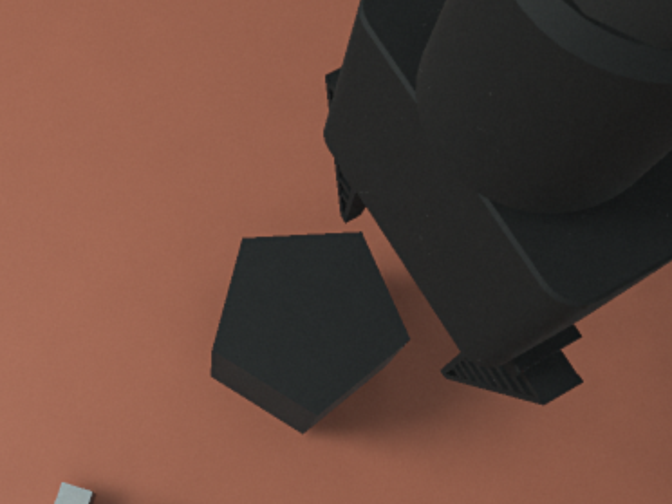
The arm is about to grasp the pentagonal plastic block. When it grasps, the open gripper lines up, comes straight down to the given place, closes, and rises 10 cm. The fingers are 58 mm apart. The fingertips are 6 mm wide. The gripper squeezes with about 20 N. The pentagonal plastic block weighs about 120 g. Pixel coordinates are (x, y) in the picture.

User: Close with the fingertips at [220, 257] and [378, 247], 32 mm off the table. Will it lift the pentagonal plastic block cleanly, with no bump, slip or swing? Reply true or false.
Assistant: true
